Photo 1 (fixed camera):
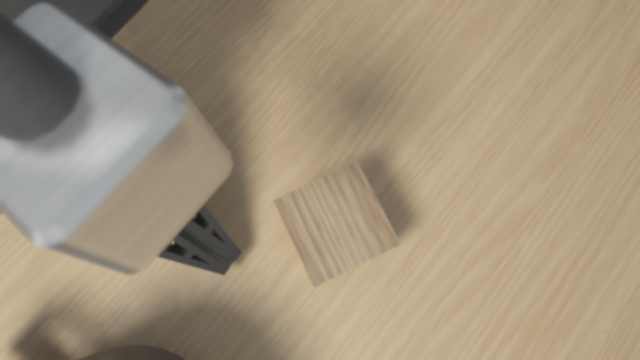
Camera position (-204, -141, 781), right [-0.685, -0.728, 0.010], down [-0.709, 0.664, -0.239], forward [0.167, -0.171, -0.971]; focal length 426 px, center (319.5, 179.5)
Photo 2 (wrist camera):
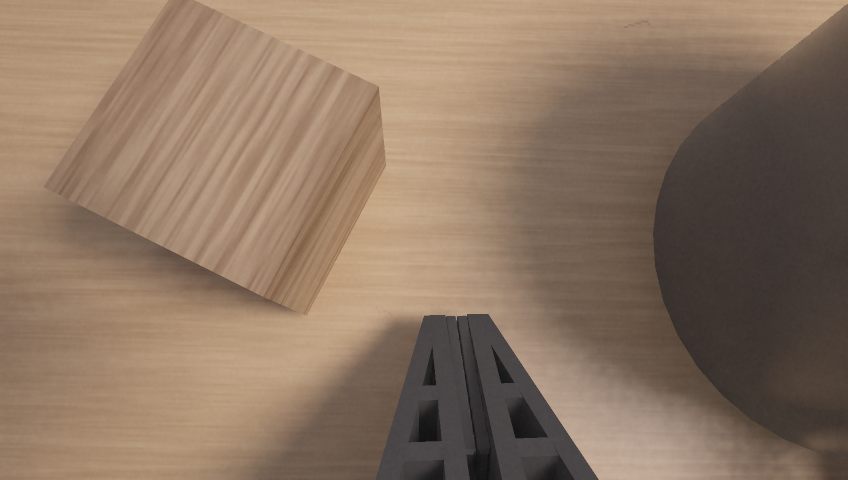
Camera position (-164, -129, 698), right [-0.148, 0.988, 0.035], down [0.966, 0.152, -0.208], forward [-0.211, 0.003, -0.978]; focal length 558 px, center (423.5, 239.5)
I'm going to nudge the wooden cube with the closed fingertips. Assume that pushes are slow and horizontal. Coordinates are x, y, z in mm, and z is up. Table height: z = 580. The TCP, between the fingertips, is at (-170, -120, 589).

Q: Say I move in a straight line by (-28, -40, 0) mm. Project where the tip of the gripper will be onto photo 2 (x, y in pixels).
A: (277, 165)

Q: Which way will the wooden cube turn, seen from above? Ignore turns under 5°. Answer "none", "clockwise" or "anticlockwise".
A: anticlockwise

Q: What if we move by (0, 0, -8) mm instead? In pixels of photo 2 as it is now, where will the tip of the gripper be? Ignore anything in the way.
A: (451, 334)

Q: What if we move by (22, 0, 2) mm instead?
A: (440, 452)

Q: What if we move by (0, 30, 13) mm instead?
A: (638, 356)
